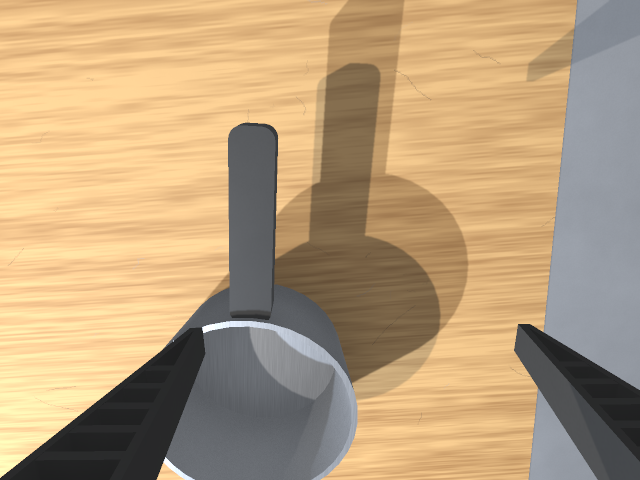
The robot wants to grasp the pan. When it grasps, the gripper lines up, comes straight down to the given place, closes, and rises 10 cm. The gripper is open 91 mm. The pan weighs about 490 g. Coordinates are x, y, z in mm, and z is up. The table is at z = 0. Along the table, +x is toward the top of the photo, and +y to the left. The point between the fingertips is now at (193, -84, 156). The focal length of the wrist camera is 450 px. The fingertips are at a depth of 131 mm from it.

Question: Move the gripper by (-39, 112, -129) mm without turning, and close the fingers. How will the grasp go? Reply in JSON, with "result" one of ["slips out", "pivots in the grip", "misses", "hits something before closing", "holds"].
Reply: {"result": "hits something before closing"}

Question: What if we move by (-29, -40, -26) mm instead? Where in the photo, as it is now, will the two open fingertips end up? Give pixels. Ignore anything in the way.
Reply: (335, 371) and (583, 368)

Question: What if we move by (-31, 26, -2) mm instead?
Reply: (132, 422) and (417, 419)

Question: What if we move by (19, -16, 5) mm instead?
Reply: (251, 288) and (593, 285)

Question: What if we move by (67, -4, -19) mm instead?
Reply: (214, 98) and (538, 93)

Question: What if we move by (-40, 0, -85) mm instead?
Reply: (252, 317) and (434, 315)

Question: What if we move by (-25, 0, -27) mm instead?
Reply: (228, 359) and (475, 357)

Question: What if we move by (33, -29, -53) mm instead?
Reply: (306, 188) and (547, 185)

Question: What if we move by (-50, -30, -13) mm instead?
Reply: (308, 442) and (563, 440)
